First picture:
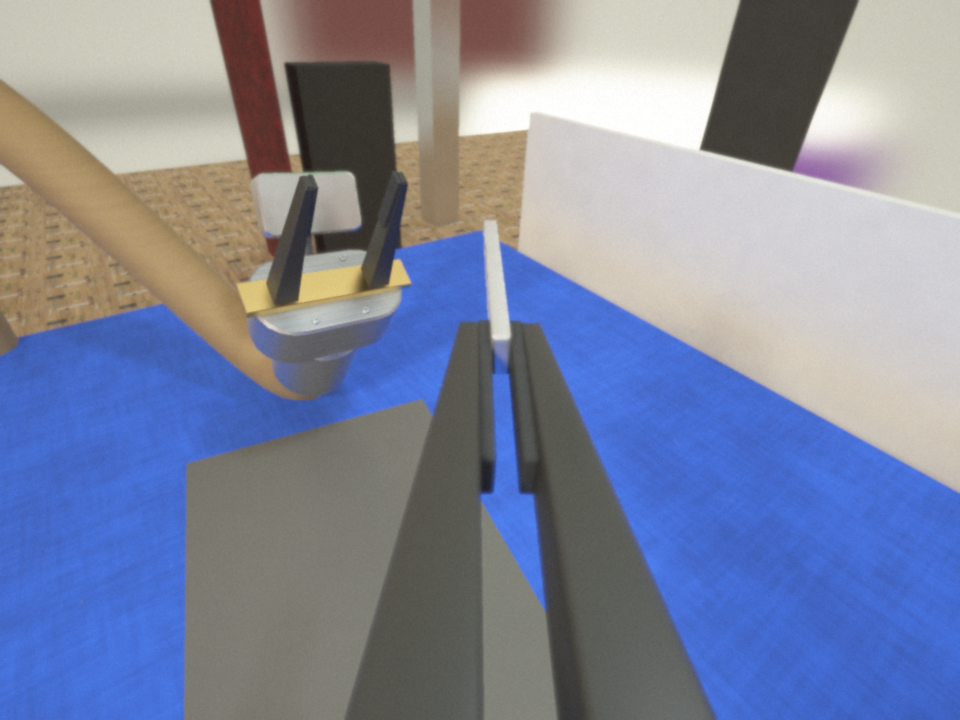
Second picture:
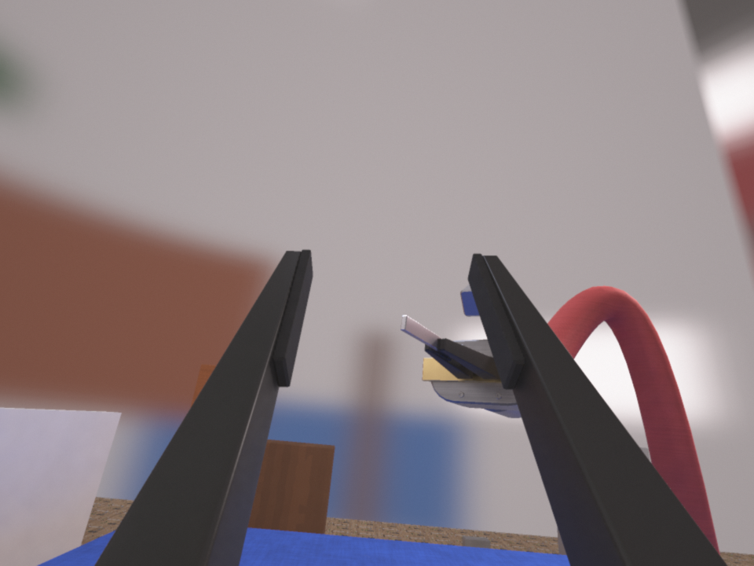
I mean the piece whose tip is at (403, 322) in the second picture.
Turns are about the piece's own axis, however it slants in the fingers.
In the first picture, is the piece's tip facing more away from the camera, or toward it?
away

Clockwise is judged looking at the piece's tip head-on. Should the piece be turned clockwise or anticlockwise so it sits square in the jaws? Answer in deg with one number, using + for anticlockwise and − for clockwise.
+3

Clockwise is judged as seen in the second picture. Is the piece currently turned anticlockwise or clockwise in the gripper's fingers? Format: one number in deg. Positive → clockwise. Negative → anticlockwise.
+3

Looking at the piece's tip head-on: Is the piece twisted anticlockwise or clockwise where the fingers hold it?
clockwise
